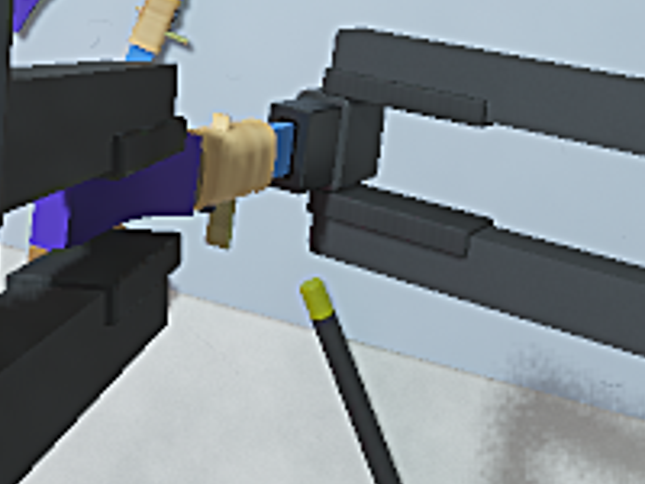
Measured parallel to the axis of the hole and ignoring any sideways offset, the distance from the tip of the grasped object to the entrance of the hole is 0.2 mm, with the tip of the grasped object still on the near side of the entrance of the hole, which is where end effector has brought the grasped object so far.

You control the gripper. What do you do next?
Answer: It's lined up and straight, so guide it straight in.
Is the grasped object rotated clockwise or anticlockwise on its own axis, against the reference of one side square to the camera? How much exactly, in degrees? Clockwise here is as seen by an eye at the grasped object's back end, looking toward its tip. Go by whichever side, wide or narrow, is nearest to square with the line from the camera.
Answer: clockwise, 23.9 degrees
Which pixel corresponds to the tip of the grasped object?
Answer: [285, 147]
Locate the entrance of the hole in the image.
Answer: [284, 148]
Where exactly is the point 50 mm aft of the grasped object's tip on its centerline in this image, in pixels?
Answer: [130, 184]
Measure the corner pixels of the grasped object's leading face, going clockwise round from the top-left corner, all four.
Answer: [283, 122], [294, 125], [288, 172], [277, 169]
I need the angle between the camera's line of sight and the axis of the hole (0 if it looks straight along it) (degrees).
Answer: 30.5 degrees
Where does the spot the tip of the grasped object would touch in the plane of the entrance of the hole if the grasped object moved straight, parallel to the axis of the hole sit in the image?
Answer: [286, 147]
